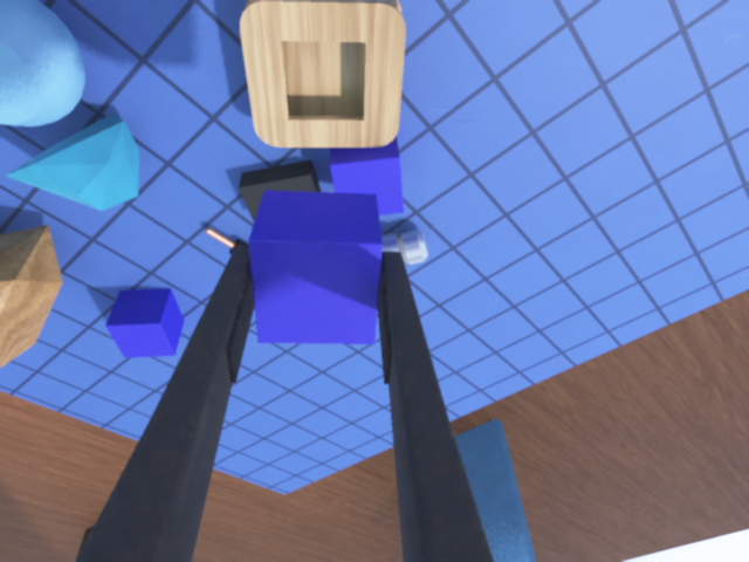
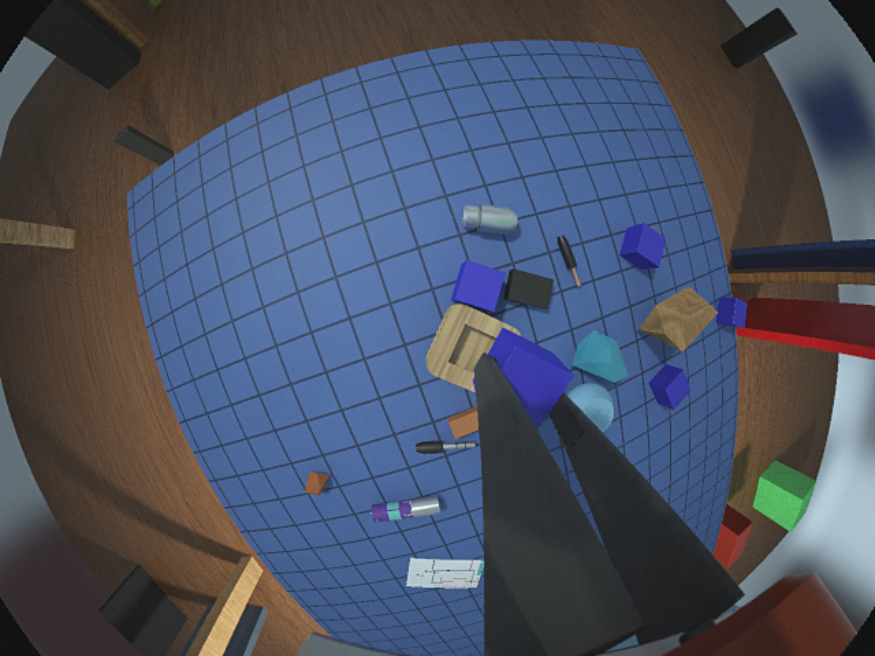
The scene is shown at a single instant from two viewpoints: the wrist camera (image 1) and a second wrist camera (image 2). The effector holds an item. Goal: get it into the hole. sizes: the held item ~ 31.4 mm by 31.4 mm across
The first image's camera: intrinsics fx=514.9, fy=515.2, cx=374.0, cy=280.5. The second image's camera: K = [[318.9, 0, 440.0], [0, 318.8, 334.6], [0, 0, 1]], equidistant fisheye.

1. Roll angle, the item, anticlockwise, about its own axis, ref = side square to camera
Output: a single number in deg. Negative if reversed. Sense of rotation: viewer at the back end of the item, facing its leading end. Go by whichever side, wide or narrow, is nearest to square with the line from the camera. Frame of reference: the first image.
4
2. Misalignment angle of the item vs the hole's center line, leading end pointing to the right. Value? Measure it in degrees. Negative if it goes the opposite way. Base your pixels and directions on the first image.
1
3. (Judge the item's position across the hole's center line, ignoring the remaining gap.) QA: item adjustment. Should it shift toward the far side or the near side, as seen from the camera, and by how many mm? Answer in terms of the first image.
Near side, 7.3 mm
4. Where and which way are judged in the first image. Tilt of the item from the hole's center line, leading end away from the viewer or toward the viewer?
away
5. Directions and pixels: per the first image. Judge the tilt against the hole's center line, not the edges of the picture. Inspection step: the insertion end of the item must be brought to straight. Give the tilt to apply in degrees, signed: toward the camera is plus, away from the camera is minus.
12°
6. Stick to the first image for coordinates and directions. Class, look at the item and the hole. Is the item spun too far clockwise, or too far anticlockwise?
clockwise
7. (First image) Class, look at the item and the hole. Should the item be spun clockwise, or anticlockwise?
anticlockwise
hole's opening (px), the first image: (325, 83)
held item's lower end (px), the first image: (320, 240)
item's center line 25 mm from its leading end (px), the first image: (317, 287)
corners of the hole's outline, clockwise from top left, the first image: (280, 41), (365, 42), (364, 120), (288, 119)
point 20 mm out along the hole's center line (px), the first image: (324, 106)
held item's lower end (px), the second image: (513, 366)
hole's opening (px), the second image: (475, 351)
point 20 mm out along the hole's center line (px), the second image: (480, 355)
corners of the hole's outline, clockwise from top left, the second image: (465, 323), (502, 340), (484, 377), (447, 362)
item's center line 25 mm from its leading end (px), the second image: (525, 388)
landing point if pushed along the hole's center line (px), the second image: (479, 342)
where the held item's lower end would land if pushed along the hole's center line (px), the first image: (325, 99)
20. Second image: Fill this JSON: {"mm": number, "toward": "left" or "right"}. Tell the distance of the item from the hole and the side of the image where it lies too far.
{"mm": 2.9, "toward": "right"}
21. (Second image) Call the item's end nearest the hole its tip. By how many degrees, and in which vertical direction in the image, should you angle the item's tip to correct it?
11° down
